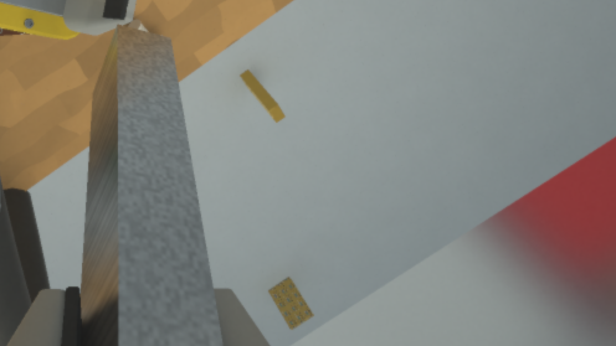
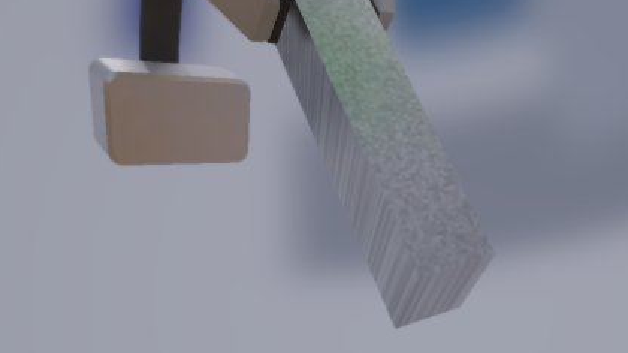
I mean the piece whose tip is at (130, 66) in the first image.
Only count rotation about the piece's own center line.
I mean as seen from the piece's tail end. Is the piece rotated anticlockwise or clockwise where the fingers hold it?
Clockwise

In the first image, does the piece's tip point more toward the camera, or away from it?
Away
